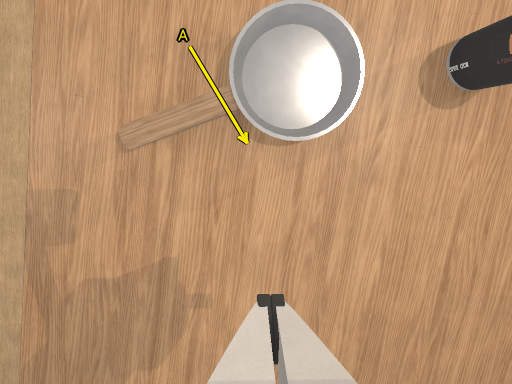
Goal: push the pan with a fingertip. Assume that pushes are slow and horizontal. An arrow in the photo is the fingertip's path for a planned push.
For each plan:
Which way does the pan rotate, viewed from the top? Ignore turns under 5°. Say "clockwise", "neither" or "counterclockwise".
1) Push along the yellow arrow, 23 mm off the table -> counterclockwise
